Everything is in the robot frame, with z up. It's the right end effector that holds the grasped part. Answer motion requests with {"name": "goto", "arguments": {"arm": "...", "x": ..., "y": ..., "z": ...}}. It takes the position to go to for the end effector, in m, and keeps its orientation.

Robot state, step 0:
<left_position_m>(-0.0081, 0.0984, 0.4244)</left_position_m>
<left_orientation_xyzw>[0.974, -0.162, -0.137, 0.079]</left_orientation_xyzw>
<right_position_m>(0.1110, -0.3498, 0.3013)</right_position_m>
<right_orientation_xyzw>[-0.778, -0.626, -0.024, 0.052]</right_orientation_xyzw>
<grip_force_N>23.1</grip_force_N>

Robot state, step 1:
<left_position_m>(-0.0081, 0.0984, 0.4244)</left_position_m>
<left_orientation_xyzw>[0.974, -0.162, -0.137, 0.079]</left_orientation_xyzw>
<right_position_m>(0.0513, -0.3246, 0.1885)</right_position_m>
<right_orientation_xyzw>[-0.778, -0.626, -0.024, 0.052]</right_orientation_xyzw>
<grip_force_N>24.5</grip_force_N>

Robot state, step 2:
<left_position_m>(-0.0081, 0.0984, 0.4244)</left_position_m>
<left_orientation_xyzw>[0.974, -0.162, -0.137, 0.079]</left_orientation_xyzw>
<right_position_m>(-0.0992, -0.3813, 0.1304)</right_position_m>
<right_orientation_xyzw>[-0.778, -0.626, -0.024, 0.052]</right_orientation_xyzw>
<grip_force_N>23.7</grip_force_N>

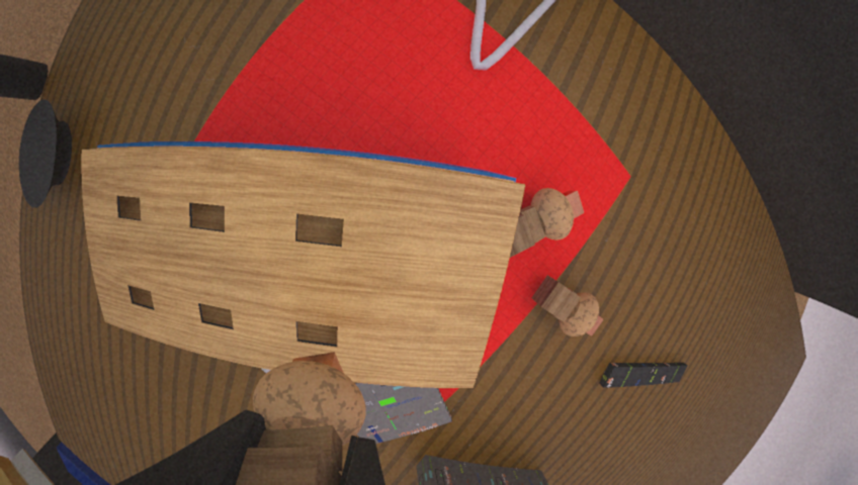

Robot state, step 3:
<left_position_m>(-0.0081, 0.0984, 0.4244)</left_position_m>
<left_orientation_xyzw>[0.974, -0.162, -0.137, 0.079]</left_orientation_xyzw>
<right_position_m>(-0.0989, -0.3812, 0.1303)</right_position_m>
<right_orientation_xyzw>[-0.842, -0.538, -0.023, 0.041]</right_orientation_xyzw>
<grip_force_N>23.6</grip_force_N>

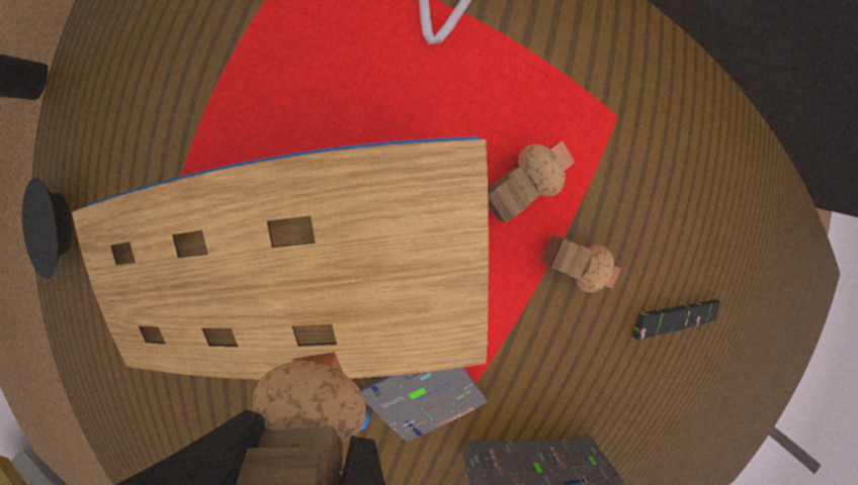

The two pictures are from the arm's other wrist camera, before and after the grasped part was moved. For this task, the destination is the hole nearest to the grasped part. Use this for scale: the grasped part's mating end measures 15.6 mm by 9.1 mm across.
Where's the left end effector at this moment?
(-0.0081, 0.0984, 0.4244)
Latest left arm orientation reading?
[0.974, -0.162, -0.137, 0.079]
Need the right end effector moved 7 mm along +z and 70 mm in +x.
{"name": "goto", "arguments": {"arm": "right", "x": -0.0289, "y": -0.3812, "z": 0.1373}}
